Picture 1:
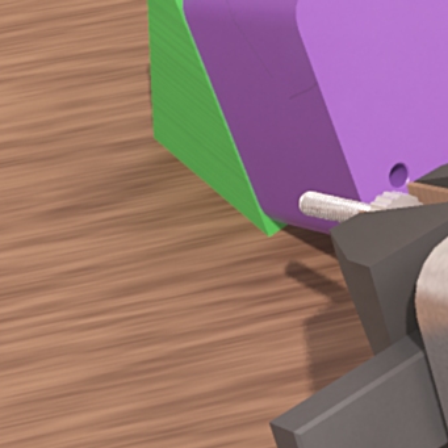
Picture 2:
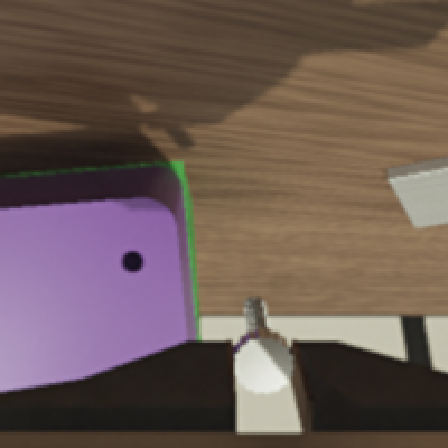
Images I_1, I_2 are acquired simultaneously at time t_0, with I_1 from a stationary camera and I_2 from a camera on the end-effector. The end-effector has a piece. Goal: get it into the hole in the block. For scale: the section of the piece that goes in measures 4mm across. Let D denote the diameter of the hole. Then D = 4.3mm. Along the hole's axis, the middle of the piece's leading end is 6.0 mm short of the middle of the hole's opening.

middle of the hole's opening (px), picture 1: (399, 175)
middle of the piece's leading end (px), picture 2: (254, 305)
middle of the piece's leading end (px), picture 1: (308, 203)
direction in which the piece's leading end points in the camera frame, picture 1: [-0.58, -0.19, 0.80]
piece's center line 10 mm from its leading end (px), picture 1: (344, 211)
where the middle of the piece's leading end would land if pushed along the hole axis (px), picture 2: (252, 293)
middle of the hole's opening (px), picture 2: (132, 261)
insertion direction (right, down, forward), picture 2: [0.00, -0.20, 0.98]
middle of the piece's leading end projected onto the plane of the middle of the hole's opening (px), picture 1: (287, 198)

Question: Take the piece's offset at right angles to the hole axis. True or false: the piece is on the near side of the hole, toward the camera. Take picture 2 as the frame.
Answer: False

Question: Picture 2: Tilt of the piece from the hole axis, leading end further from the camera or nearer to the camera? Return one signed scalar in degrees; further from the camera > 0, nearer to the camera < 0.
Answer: 0
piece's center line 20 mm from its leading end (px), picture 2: (261, 351)
